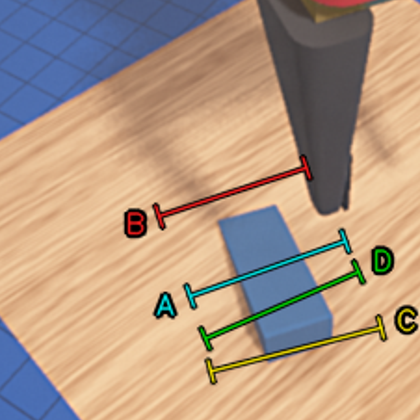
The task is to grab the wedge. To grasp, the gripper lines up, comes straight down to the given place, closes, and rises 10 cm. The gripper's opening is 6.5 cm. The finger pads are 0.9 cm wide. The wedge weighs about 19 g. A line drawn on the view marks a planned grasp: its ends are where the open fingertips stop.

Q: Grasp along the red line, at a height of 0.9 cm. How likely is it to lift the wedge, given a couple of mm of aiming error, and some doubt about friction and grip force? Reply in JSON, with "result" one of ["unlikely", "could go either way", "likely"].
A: {"result": "unlikely"}
